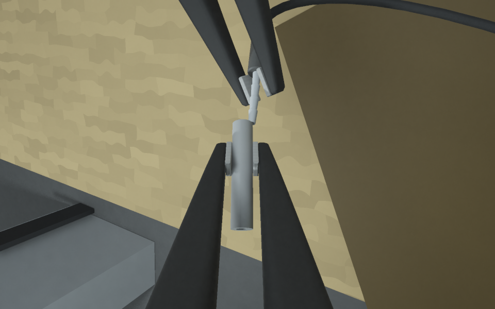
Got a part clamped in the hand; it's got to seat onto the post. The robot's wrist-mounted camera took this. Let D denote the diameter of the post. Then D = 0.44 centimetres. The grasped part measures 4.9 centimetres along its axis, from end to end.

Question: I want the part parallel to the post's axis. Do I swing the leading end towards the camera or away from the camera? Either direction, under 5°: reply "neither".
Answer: neither
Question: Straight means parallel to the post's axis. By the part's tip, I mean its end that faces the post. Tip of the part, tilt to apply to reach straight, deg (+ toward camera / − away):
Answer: -2.7°
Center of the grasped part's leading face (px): [242, 123]
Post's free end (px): [251, 123]
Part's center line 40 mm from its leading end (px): [241, 208]
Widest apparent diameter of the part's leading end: 20 px
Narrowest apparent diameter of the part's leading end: 9 px
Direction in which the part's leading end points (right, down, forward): [0.00, -0.93, 0.36]
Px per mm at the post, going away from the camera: 1.0
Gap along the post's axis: 0.6 mm
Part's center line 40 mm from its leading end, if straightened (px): [233, 206]
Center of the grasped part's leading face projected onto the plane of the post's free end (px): [242, 122]
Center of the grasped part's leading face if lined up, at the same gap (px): [251, 124]
